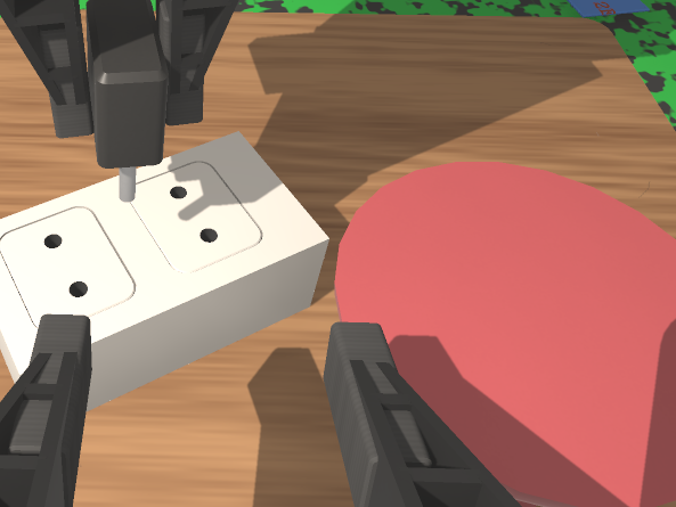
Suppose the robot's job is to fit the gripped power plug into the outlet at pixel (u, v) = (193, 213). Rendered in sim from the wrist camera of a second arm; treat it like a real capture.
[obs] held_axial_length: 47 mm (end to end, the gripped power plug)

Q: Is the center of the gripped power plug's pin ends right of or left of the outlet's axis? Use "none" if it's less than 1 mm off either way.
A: Left

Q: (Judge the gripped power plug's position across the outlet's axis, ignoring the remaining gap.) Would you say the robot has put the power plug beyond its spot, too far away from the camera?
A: No

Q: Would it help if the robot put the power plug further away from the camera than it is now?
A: Yes

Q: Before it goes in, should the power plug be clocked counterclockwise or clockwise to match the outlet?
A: counterclockwise

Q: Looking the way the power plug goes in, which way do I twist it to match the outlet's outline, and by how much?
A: Counterclockwise, 19°

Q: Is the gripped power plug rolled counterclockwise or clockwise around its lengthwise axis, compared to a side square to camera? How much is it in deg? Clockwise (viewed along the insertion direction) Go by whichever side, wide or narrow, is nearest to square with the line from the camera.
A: Counterclockwise, 7°

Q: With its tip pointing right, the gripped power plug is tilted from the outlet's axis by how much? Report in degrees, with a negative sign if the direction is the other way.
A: -2

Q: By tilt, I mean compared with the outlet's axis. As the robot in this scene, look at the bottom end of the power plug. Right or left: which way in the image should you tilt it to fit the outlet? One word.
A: right
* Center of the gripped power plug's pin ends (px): [123, 172]
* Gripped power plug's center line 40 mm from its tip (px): [124, 55]
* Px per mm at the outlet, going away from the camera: 2.5
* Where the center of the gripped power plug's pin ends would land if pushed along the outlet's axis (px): [125, 228]
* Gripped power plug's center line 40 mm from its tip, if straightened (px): [118, 57]
